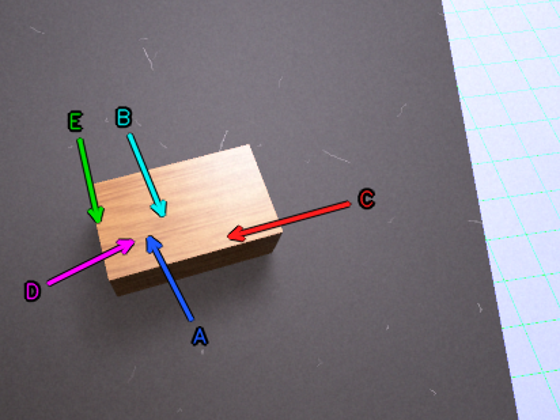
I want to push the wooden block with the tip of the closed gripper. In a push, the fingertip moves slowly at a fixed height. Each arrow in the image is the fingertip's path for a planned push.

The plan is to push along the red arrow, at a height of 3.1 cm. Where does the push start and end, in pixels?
From (348, 203) to (230, 236)

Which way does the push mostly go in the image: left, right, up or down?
left

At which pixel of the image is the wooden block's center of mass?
(183, 220)

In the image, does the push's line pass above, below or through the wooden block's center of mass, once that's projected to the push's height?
Below it

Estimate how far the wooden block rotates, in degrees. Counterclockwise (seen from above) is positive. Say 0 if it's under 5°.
-15
